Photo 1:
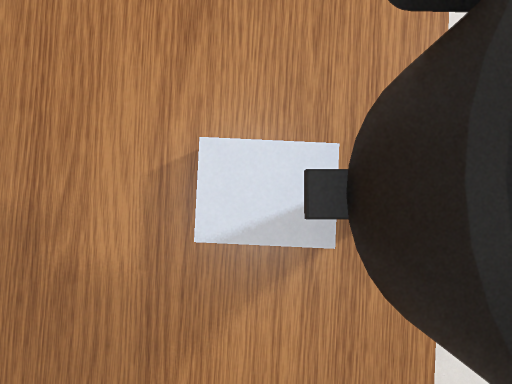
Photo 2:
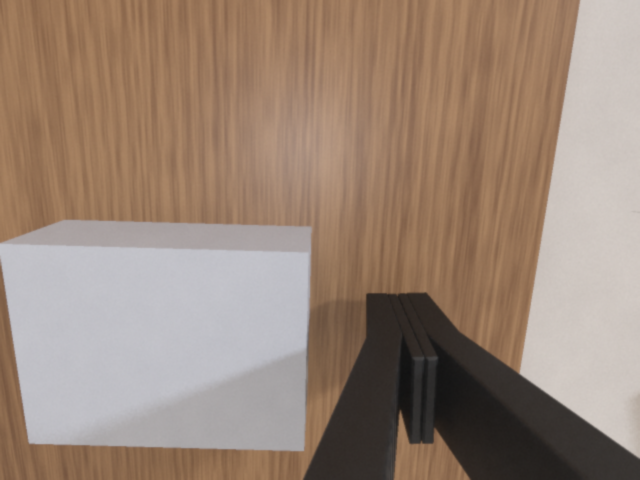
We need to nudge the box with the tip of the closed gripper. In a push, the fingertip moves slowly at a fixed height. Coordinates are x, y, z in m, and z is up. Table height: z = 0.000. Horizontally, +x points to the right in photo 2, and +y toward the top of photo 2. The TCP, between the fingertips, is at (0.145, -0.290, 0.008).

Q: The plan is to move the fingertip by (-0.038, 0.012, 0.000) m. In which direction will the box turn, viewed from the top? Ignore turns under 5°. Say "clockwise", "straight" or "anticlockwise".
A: anticlockwise

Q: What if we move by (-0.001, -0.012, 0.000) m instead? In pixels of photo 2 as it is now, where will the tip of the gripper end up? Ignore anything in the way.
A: (389, 365)

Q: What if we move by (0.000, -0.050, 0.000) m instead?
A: (389, 475)
